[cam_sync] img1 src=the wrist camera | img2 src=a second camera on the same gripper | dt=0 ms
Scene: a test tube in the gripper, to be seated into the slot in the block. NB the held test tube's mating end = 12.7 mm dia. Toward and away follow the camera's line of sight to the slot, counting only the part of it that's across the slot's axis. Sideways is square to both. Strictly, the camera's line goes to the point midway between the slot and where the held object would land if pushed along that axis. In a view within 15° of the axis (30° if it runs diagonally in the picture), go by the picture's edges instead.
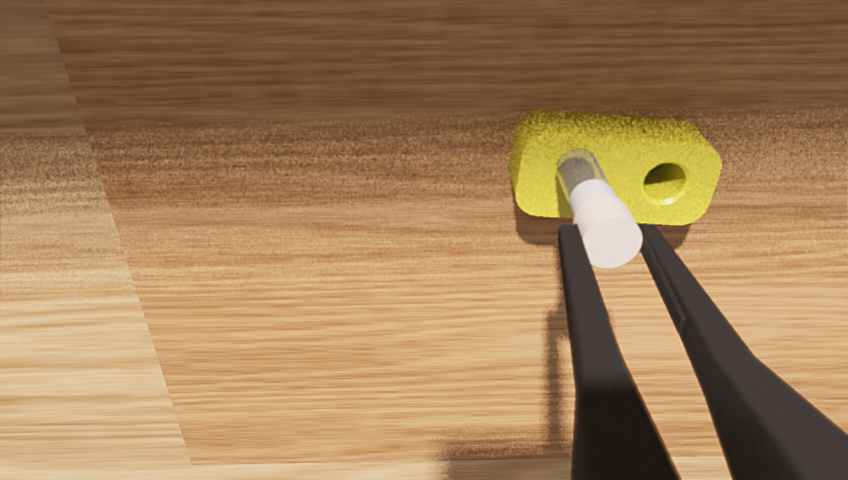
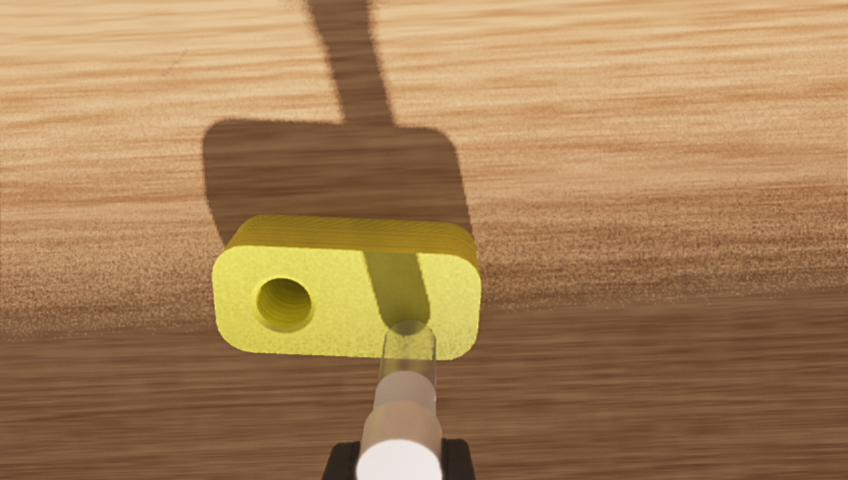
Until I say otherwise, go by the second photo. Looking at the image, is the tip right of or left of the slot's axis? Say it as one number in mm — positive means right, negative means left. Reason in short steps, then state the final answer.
Tip at (410,340), slot at (282,304)
Gap along the axis ≈ 4.0 mm
Pushed straight in, it lands at (410,332)
Its miss has a component of 131.0 px right
Scale that way ≈ 4.09 px/mm
Offset = 131.0 / 4.09 = 32.0 mm
So: 32.0
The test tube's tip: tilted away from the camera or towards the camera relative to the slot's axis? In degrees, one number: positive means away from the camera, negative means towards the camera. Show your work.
If it were straight, the test tube would be seen about 31° from end-on
It's seen about 32° from end-on
Its tail end leans 32 - 31 = 1° away from the camera, so its tip points towards the camera
So: -1
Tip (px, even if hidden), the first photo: (575,165)
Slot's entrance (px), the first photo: (665,183)
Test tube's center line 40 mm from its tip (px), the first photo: (607,233)
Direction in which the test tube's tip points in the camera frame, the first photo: [-0.02, -0.54, 0.84]
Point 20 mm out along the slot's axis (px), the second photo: (263,349)
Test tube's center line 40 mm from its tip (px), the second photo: (400,455)
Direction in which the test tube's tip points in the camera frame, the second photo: [0.02, -0.40, 0.92]
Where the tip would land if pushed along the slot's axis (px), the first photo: (573,159)
